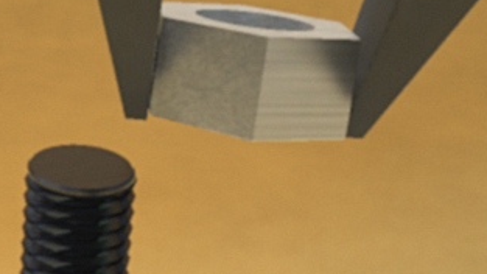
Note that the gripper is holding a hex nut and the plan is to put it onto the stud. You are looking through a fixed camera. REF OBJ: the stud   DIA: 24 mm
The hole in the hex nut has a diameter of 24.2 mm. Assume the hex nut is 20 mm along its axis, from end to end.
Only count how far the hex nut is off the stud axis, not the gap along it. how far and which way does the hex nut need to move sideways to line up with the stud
31.8 mm left

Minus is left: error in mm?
31.8 mm

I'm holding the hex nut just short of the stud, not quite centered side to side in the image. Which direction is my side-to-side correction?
Leftward.

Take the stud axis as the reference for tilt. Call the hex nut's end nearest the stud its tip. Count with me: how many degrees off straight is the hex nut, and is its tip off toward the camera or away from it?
10 degrees, toward the camera.

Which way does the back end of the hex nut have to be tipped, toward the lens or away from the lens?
Toward the lens

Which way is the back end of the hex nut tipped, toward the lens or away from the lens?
Away from the lens

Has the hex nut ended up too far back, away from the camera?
Yes

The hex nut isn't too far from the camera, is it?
Yes, it is.

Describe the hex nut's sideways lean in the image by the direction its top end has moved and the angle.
Right, 2°

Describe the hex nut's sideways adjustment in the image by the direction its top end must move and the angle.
Left, 2°

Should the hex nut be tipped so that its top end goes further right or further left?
left
